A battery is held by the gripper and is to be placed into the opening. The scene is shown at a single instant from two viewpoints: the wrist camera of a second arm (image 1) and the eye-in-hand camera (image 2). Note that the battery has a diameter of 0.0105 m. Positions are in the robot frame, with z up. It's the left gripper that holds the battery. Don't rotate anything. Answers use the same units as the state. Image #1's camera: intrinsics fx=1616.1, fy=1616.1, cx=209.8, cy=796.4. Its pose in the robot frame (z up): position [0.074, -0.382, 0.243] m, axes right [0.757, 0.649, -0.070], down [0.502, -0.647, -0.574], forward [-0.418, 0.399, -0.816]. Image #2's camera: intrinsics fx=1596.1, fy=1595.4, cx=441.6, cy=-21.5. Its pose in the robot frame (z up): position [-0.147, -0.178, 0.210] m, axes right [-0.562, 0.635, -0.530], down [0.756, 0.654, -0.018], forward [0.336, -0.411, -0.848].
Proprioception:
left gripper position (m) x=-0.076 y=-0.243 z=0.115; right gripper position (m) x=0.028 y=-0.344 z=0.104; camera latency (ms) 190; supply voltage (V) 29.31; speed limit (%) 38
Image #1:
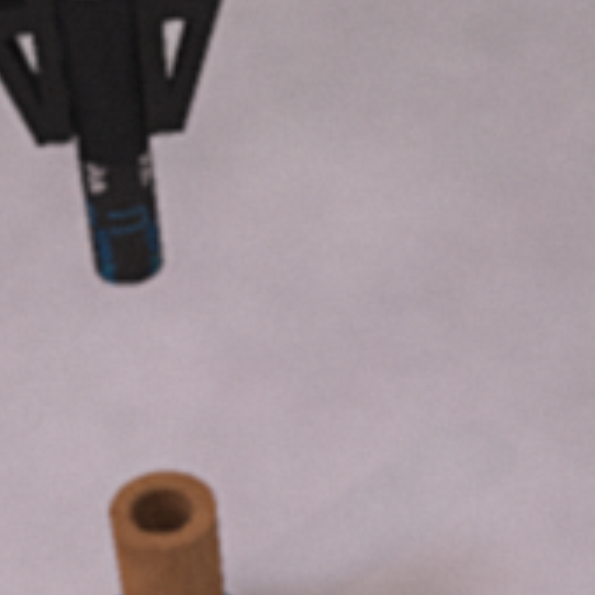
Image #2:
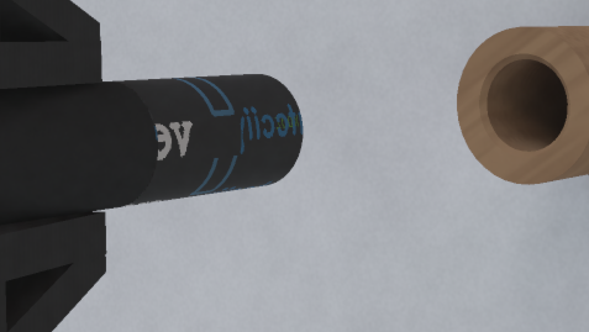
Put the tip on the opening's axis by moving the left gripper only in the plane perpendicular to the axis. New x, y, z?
x=-0.076 y=-0.243 z=0.115
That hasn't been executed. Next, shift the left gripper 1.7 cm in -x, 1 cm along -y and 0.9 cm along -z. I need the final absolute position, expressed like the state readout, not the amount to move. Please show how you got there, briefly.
Now at x=-0.076 y=-0.243 z=0.115
Move by x=-0.017 y=-0.010 z=-0.009
x: -0.076 - 0.017 = -0.093
y: -0.243 - 0.010 = -0.253
z: 0.115 - 0.009 = 0.106
=> x=-0.093 y=-0.253 z=0.106
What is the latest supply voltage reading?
29.31 V
